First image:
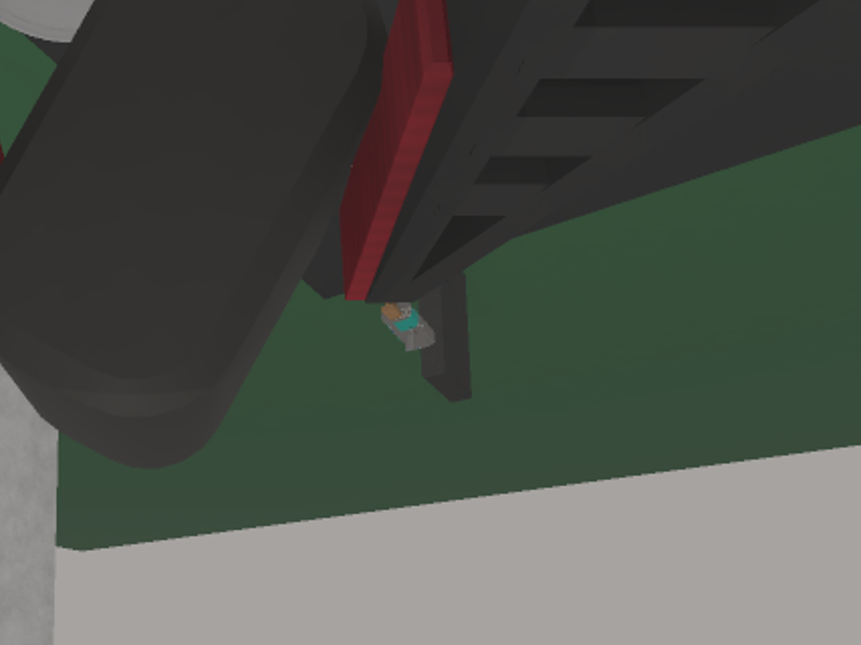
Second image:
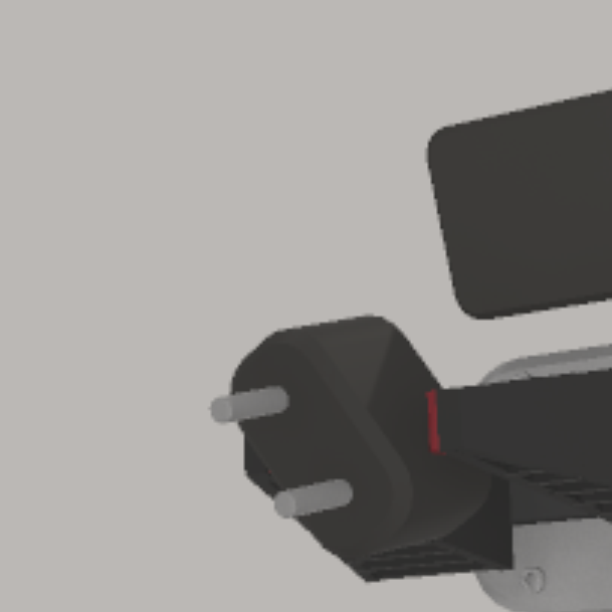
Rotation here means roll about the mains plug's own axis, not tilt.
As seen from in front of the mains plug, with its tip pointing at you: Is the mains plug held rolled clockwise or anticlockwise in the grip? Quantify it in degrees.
anticlockwise, 29 degrees
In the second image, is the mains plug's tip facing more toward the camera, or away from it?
toward
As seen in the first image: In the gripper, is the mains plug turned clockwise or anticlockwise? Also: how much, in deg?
clockwise, 29 degrees
